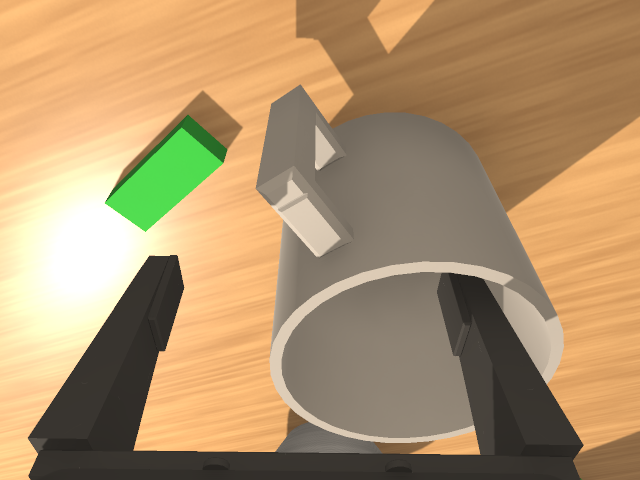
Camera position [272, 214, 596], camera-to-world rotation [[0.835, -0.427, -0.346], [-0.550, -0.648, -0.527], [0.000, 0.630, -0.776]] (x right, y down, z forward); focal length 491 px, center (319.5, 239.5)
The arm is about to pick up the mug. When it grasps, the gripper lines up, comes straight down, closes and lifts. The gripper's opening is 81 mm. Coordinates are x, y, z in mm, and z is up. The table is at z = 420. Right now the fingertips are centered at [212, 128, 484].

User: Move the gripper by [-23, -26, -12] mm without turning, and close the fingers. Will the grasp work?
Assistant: Yes
